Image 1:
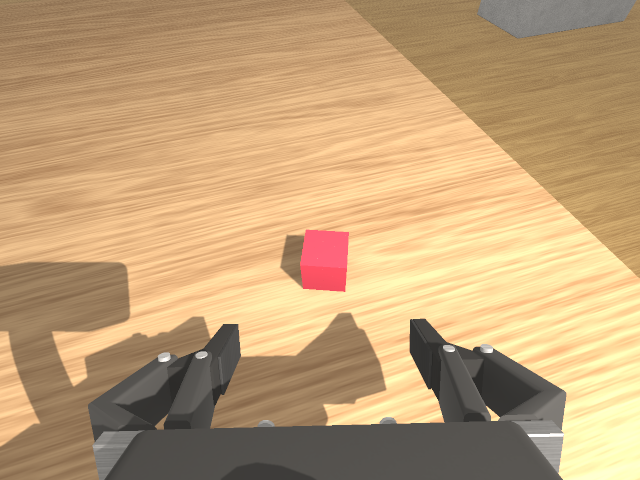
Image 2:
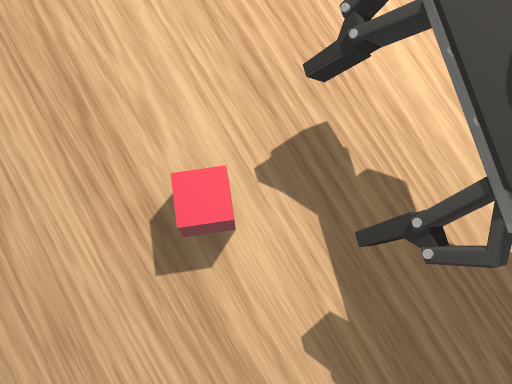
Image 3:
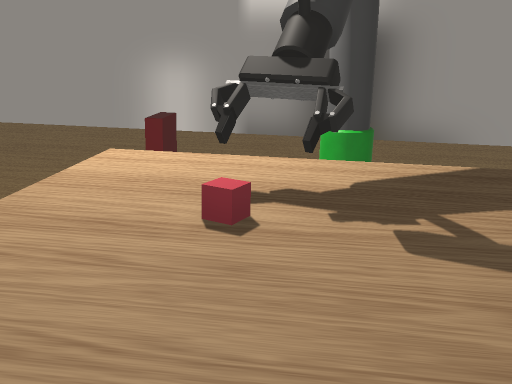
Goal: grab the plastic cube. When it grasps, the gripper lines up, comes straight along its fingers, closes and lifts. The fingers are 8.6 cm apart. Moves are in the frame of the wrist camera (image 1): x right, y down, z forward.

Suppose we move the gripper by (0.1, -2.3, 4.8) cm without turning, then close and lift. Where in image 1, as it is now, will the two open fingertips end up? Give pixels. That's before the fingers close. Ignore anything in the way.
(258, 282) and (390, 278)

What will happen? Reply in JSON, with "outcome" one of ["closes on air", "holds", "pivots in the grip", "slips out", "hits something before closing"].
{"outcome": "closes on air"}

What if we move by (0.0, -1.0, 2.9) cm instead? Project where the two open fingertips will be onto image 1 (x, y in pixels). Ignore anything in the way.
(251, 308) and (396, 304)

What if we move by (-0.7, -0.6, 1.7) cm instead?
(235, 320) and (389, 316)

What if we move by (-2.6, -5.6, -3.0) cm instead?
(159, 226) and (365, 220)

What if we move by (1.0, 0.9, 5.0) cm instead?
(273, 331) and (404, 327)
